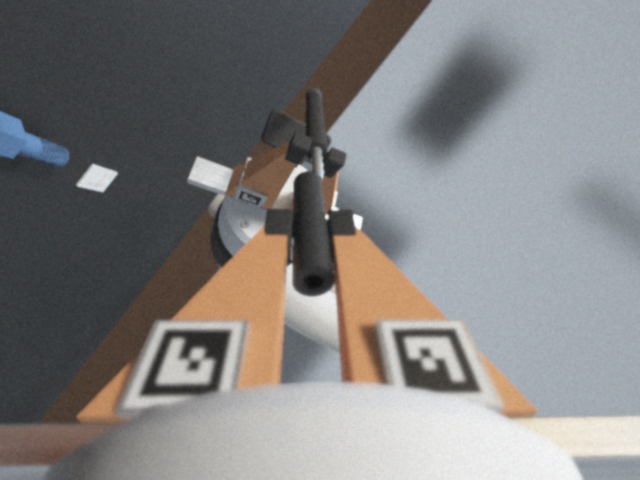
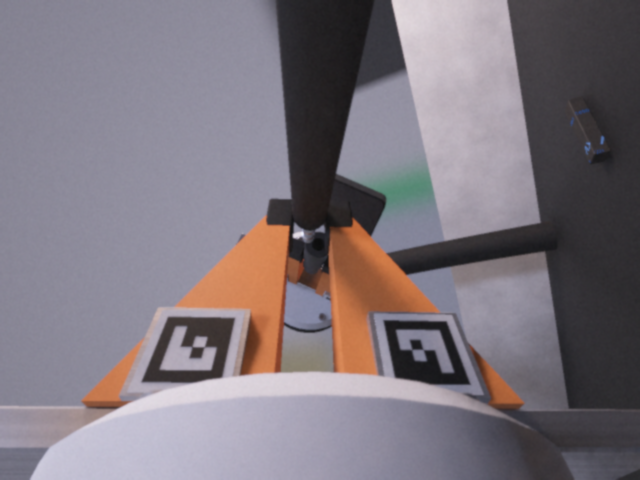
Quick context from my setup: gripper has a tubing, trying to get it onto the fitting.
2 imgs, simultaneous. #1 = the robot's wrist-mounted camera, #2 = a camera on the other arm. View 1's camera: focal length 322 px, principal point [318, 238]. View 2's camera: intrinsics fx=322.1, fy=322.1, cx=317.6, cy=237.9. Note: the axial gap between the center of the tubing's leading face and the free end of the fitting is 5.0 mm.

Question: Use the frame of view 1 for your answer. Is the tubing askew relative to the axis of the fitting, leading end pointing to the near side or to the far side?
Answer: Far side

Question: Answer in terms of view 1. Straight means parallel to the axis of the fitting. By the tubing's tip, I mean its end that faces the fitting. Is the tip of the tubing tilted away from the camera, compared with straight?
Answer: Yes

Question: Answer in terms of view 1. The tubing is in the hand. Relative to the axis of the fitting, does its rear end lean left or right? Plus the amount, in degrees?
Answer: Right, 1.8°

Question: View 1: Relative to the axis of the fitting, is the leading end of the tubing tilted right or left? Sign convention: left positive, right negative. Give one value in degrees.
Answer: 1.8

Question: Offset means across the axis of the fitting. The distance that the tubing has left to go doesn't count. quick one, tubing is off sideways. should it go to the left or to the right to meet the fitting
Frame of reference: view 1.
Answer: to the right

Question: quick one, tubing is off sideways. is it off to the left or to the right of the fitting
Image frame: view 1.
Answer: to the left

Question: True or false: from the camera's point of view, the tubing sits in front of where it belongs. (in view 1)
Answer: True

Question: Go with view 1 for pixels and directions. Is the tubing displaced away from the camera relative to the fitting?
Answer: No

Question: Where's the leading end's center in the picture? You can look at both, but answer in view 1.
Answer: [307, 183]

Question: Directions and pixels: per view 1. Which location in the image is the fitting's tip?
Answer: [317, 179]

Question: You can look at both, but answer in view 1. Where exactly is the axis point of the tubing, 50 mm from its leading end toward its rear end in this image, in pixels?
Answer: [312, 273]

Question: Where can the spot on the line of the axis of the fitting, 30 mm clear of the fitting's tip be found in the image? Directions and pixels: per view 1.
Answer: [320, 224]

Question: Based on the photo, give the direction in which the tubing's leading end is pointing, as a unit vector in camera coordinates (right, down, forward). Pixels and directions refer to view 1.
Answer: [-0.06, -0.60, 0.80]

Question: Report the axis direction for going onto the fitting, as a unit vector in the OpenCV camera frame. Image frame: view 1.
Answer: [-0.03, -0.63, 0.78]

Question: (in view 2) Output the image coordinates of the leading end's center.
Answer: [318, 244]

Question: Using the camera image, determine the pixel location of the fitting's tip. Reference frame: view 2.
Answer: [308, 238]

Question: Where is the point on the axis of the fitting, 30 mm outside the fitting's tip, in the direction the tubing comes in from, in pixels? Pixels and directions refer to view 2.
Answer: [306, 255]

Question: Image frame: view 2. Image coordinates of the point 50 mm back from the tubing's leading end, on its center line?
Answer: [312, 263]

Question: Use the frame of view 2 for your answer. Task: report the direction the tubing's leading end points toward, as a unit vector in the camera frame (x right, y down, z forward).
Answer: [0.06, -0.23, -0.97]

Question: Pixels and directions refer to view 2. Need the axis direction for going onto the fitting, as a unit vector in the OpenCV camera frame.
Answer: [0.05, -0.27, -0.96]

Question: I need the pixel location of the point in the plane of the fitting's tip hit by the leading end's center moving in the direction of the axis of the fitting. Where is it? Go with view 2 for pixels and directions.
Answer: [319, 241]

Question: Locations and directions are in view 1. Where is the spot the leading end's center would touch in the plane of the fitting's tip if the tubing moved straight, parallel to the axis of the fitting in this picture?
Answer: [307, 177]

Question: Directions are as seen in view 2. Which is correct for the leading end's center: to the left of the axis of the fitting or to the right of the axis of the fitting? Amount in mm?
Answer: Right, 4 mm

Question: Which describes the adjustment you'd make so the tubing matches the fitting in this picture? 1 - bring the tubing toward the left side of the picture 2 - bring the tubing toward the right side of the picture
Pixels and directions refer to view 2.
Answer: 1

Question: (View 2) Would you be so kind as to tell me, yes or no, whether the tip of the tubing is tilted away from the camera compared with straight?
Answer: No
